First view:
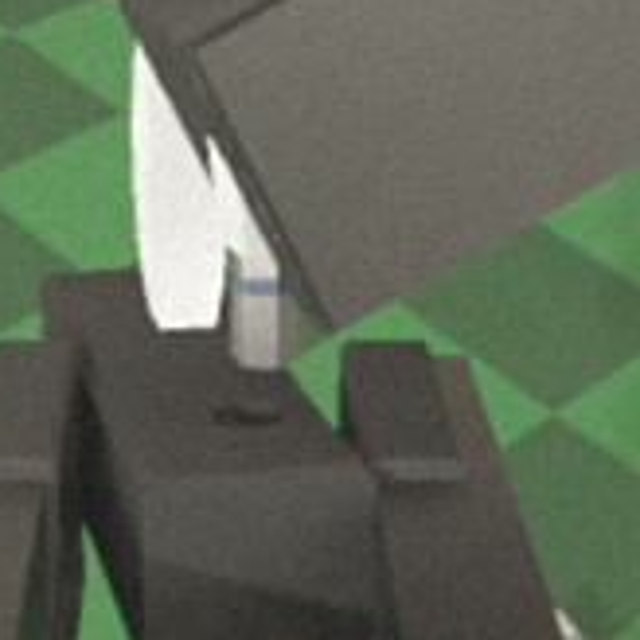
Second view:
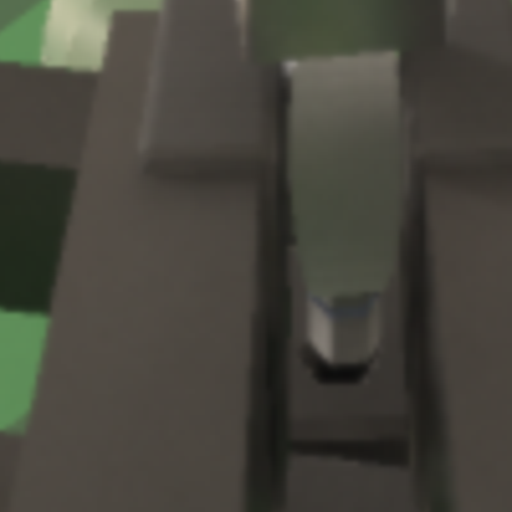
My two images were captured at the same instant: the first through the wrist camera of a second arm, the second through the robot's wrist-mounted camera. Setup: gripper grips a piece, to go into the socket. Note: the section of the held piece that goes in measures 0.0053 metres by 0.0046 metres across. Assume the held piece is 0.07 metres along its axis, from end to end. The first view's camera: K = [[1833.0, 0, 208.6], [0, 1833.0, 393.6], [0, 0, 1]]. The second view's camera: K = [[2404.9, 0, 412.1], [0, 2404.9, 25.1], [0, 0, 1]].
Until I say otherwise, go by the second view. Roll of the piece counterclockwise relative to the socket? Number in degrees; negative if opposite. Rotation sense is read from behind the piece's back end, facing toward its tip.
5
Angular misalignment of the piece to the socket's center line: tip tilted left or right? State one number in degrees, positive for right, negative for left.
0
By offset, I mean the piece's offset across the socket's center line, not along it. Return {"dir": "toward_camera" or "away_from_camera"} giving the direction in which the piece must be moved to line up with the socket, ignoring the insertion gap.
{"dir": "away_from_camera"}
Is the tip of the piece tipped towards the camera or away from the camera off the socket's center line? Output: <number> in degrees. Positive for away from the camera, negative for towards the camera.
0
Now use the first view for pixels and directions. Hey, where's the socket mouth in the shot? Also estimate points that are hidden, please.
(247, 414)
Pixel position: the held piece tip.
(265, 359)
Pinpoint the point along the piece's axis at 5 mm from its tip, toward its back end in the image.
(265, 298)
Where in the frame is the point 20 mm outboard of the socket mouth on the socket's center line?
(245, 164)
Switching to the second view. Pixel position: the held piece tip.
(346, 338)
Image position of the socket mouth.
(340, 352)
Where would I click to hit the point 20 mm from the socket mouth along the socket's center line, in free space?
(335, 188)
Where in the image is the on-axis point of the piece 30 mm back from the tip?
(339, 71)
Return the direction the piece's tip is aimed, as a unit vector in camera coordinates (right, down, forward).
[-0.01, 0.66, 0.75]
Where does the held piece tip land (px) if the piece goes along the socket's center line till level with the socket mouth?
(347, 370)
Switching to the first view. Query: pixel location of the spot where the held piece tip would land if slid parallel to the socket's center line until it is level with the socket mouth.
(265, 410)
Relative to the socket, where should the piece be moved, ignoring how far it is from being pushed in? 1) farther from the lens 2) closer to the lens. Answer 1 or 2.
2
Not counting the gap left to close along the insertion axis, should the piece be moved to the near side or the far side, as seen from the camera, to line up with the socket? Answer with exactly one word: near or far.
near
